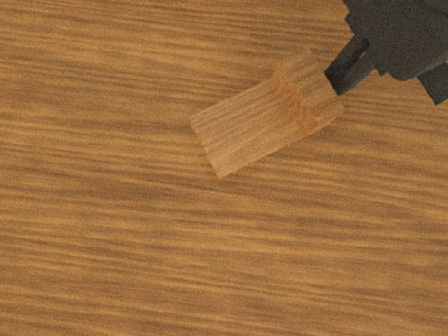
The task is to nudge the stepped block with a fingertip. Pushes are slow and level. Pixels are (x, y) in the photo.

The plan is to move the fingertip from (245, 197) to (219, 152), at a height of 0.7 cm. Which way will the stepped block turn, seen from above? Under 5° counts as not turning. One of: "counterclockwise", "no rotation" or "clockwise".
clockwise
